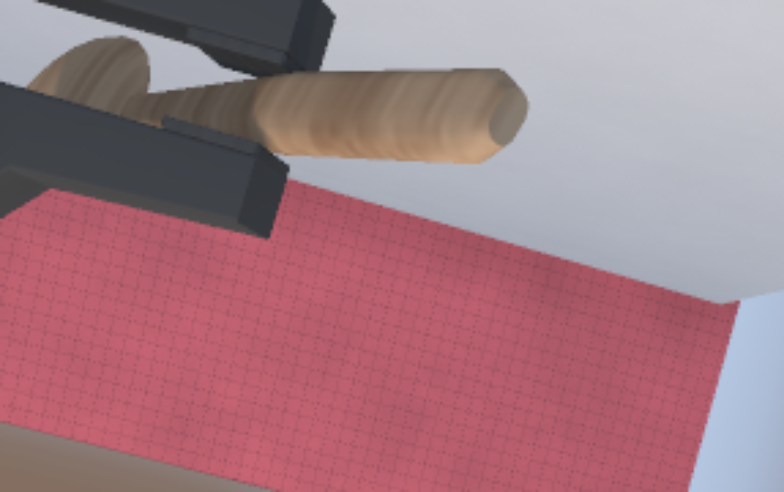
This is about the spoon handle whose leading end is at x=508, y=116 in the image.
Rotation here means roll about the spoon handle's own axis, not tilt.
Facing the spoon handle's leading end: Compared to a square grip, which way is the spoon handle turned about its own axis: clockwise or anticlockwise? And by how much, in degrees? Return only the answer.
Clockwise, 18°
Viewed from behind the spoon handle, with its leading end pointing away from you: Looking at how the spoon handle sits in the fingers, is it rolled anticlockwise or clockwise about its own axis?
Anticlockwise
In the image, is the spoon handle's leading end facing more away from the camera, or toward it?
Toward
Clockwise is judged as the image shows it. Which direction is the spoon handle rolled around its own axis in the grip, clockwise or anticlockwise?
Clockwise
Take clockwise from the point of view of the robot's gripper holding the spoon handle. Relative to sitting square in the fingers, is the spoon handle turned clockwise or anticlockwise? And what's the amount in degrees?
Anticlockwise, 18°
